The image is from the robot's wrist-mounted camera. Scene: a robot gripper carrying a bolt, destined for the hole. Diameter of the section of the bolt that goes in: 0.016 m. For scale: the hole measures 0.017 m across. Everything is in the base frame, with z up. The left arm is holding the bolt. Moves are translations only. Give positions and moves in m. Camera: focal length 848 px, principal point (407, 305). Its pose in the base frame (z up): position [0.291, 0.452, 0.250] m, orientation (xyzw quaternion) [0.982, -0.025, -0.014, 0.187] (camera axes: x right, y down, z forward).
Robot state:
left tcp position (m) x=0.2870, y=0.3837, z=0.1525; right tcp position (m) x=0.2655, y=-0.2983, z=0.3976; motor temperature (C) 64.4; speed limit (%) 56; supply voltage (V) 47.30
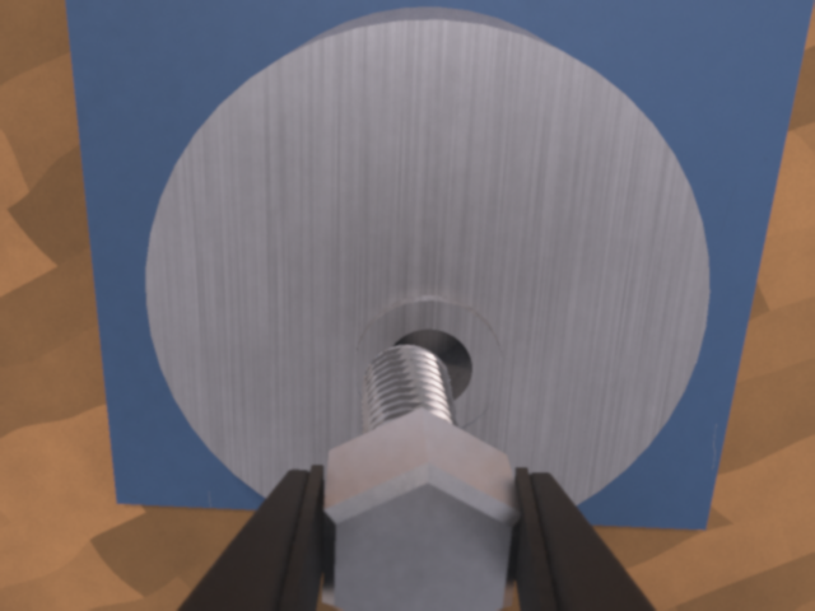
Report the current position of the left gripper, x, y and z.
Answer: x=0.2870, y=0.3837, z=0.1525
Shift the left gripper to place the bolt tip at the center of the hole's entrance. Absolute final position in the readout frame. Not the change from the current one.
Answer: x=0.2911, y=0.3814, z=0.1427
